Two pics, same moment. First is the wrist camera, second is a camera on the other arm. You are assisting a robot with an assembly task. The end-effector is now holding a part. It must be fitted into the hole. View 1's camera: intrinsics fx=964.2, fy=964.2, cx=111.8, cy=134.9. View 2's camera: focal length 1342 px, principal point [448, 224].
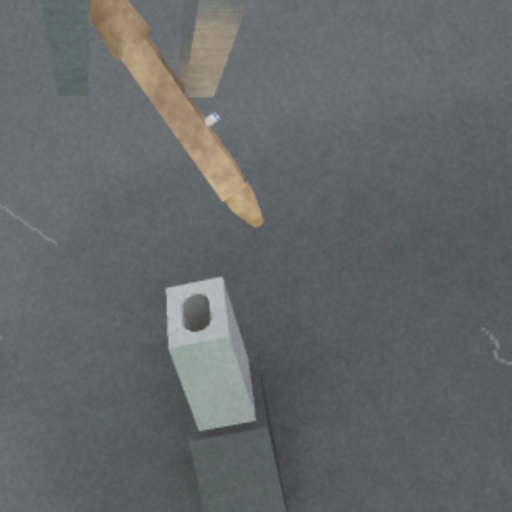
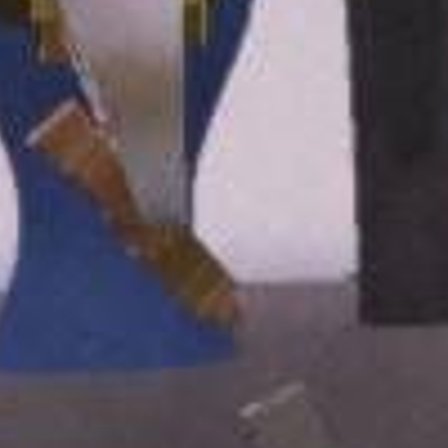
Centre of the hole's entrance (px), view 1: [196, 311]
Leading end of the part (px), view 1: [258, 222]
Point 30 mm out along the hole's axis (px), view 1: [125, 101]
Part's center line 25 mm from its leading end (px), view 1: [125, 33]
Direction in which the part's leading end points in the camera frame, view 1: [0.58, 0.80, 0.16]
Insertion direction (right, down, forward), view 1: [0.29, 0.80, 0.52]
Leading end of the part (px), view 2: [238, 323]
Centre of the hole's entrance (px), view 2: [271, 399]
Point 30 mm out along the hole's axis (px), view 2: [189, 228]
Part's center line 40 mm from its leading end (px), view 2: [77, 148]
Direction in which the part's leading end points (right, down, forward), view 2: [0.52, 0.69, 0.50]
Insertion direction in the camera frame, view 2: [0.41, 0.91, 0.11]
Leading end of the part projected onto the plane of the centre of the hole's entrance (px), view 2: [269, 389]
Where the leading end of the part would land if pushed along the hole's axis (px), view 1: [280, 302]
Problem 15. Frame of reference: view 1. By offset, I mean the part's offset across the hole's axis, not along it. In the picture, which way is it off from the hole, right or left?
right
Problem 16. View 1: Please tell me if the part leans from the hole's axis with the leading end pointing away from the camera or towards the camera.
Towards
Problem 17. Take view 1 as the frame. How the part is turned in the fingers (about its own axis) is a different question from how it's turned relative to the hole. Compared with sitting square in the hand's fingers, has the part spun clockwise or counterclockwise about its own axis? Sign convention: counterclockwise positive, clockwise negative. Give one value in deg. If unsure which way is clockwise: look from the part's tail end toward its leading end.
-3.2
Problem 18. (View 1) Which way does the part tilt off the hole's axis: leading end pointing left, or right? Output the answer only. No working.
Right
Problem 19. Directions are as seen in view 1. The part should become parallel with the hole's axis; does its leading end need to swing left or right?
Left
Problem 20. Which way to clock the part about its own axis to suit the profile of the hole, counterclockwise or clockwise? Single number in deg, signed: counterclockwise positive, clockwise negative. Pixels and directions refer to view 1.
-9.6
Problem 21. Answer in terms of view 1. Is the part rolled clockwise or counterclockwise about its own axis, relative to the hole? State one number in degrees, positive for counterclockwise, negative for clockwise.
9.6
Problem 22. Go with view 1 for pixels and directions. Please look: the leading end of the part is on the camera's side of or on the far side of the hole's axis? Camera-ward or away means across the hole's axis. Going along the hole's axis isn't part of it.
Camera's side
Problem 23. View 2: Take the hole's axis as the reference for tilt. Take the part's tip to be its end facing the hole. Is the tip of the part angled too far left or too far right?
Too far right
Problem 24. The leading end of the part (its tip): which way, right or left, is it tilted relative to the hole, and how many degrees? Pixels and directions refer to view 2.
Right, 15.0°
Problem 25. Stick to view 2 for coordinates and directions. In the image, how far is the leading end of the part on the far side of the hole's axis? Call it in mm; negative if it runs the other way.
9.9
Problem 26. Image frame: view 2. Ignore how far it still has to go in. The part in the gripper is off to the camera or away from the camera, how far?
Away from the camera, 9.9 mm.
